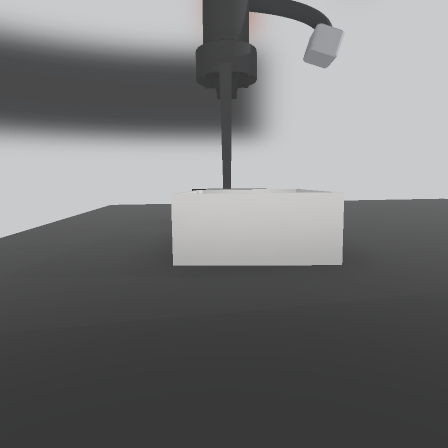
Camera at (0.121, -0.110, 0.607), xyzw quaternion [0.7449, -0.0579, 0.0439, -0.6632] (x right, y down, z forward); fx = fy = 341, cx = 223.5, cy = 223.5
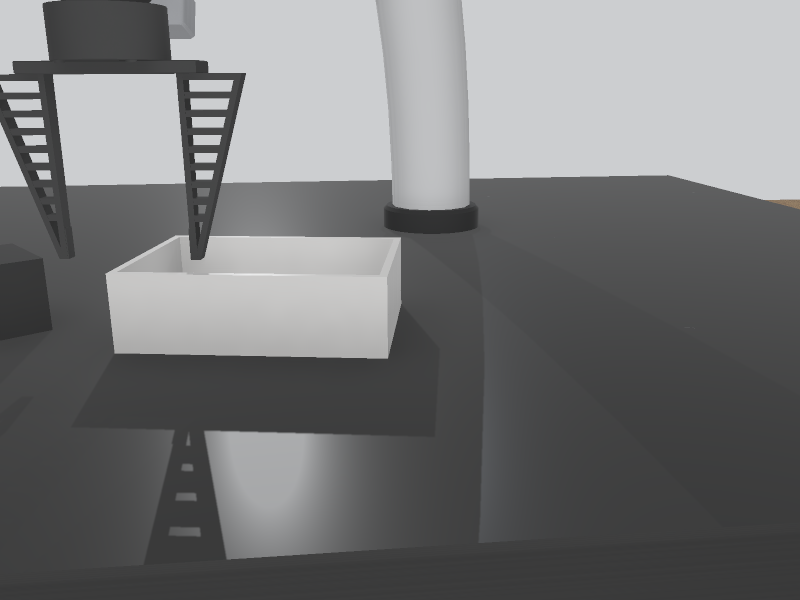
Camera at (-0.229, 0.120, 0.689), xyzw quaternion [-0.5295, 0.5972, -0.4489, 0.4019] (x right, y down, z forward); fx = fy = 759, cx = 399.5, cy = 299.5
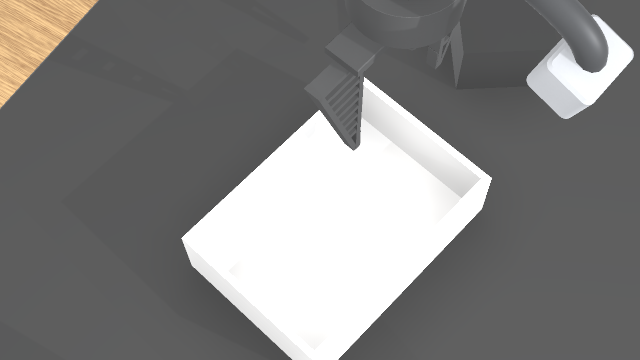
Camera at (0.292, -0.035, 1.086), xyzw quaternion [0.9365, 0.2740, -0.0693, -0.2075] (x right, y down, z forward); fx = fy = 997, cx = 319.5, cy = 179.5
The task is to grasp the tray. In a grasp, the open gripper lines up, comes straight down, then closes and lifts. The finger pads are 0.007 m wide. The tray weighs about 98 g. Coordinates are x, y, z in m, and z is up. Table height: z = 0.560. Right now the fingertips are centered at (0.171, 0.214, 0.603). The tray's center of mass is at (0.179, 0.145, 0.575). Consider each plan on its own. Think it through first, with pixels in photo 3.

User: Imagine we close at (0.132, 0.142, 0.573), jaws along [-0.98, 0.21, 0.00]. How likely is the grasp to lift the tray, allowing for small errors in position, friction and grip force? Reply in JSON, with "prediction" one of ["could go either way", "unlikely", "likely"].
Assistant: Open fingertips: (227, 155) and (305, 227)
Their height above the table: 0.013 m
Way in: clear.
The fingers overlap it by 0.028 m from their tips.
Width at the pads: 0.003 m
Once gripped, the pads press on it head-on.
Weight: about 98 g
Center of mass: (338, 227), 0.048 m horizontally from the middle of where it's gripped
The pads can hold that.
Answer: {"prediction": "likely"}

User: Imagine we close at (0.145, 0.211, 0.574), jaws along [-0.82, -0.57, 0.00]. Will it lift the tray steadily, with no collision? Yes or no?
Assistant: Open fingertips: (294, 113) and (403, 108)
Their height above the table: 0.014 m
Way in: clear.
The fingers overlap it by 0.028 m from their tips.
They meet a corner or a slope.
That's too steep for friction to hold.
Answer: No

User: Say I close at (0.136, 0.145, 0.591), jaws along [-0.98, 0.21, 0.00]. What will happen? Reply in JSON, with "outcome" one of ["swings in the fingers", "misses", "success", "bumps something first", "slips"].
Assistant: Open fingertips: (232, 140) and (312, 213)
Their height above the table: 0.031 m
Way in: clear.
The fingers overlap it by 0.010 m from their tips.
Width at the pads: 0.004 m
Once gripped, the pads press on it head-on.
Weight: about 98 g
Center of mass: (338, 227), 0.047 m horizontally from the middle of where it's gripped
The pads can hold that.
Answer: {"outcome": "success"}

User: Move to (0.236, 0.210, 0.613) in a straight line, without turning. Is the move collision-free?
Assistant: Path of the gripper's tip: (393, 103) to (496, 155)
Height above the table: 0.043 m to 0.053 m
Nothing is in the way.
Answer: Yes.

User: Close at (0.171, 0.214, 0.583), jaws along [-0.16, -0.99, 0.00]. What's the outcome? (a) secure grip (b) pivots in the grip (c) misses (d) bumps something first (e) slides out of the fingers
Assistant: Open fingertips: (355, 157) and (427, 84)
Their height above the table: 0.023 m
Way in: clear.
The fingers overlap it by 0.018 m from their tips.
Width at the pads: 0.003 m
Once gripped, the pads press on it head-on.
Weight: about 98 g
Center of mass: (338, 227), 0.069 m horizontally from the middle of where it's gripped
The pads can hold that.
Answer: a

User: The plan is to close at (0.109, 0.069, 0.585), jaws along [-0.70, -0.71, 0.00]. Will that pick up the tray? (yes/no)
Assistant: Open fingertips: (92, 276) and (211, 251)
Their height above the table: 0.025 m
Way in: clear.
The fingers overlap it by 0.016 m from their tips.
Width at the pads: 0.008 m
Once gripped, the pads press on it about 15° from head-on.
Weight: about 98 g
Center of mass: (338, 227), 0.079 m horizontally from the middle of where it's gripped
The pads can hold that.
Answer: yes
